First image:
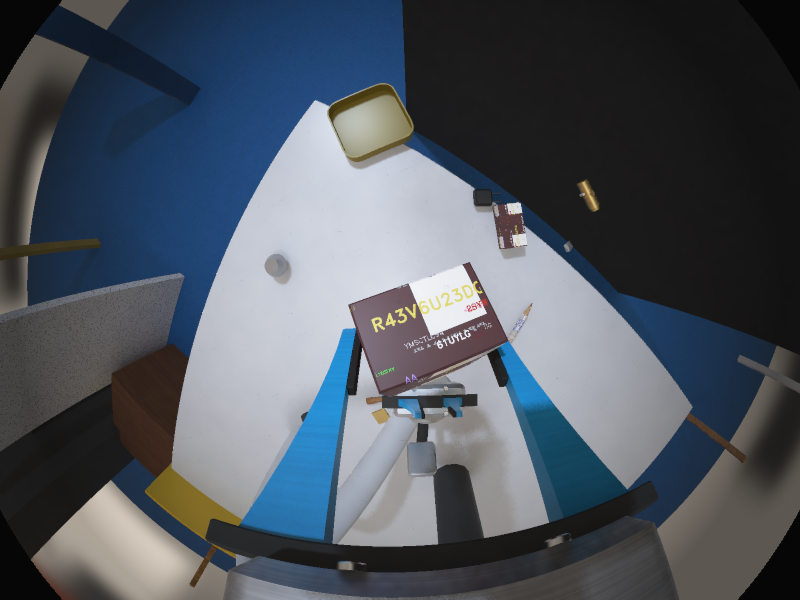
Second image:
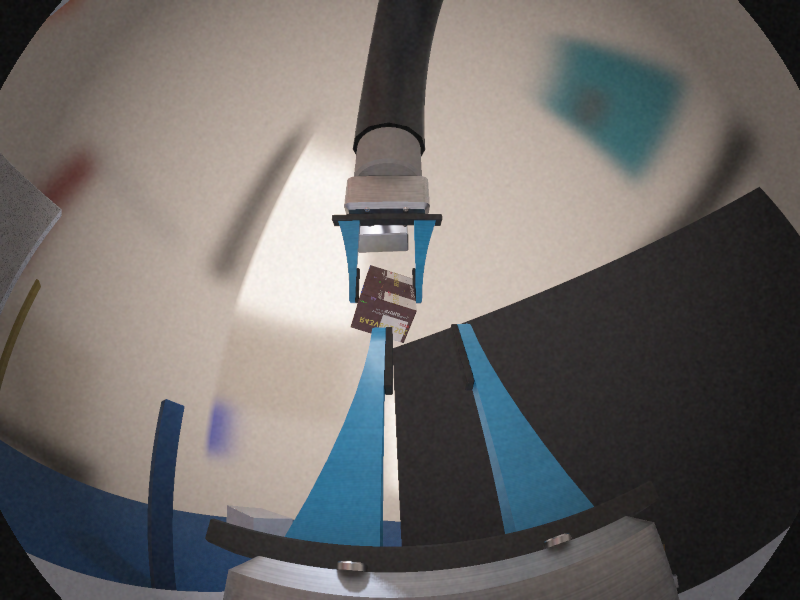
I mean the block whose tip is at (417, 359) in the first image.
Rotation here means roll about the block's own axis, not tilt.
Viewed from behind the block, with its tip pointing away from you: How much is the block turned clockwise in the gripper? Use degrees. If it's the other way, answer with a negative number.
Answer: -19
